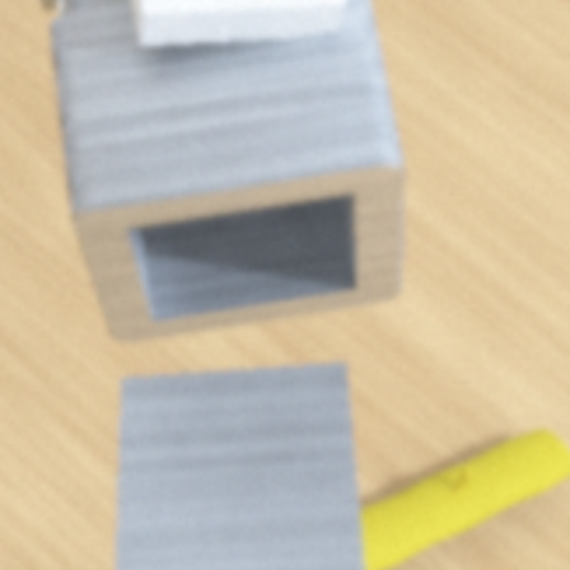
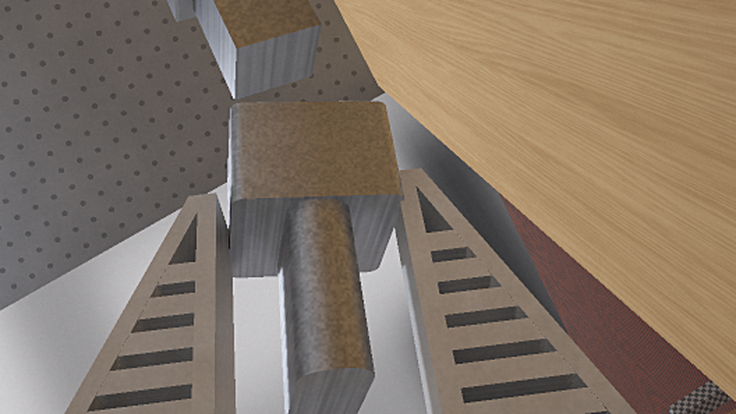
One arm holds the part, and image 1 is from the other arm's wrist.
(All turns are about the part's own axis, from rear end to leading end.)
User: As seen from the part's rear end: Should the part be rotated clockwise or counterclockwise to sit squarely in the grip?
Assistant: counterclockwise
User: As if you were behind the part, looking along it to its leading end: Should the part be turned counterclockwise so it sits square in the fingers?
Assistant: yes
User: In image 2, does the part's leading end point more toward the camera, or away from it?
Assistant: away
